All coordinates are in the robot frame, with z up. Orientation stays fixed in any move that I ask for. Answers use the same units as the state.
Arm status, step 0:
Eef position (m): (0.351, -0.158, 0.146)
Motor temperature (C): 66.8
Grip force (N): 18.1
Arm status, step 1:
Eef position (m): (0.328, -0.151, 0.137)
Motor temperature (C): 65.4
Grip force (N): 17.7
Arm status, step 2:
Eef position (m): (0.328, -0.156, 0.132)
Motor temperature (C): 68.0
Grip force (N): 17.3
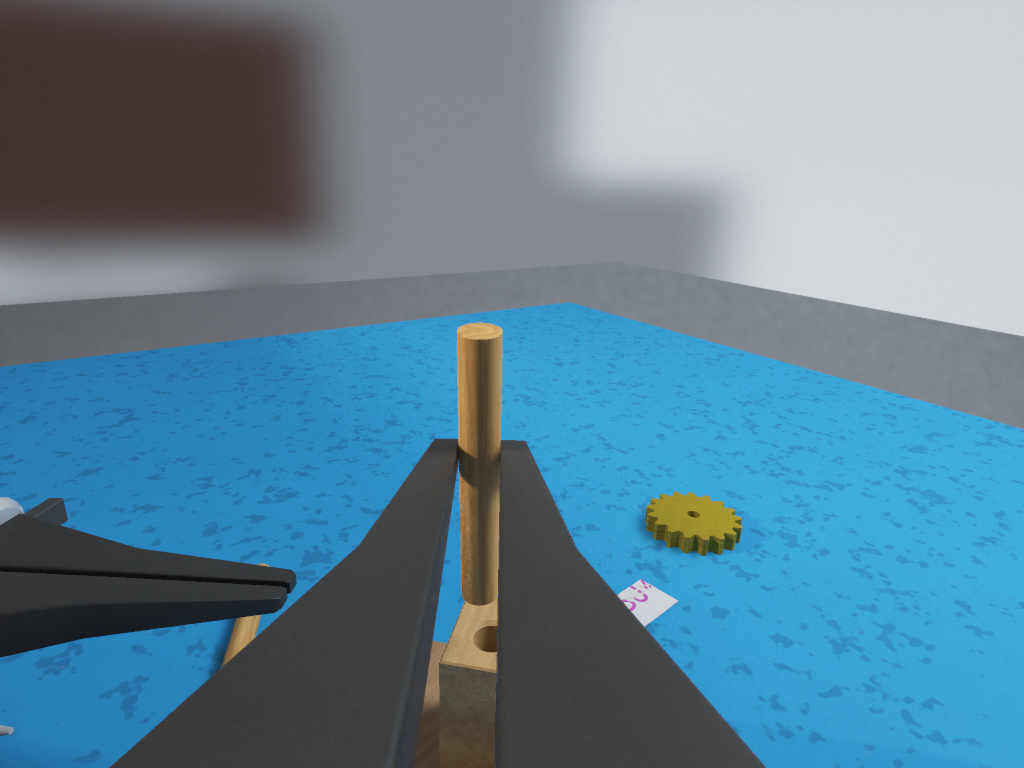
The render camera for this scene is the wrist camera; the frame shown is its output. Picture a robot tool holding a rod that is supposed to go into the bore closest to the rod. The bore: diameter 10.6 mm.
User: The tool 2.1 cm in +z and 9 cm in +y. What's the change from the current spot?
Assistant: (0.000, 0.090, 0.021)
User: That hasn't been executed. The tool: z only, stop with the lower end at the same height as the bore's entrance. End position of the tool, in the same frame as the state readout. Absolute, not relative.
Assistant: (0.328, -0.156, 0.116)
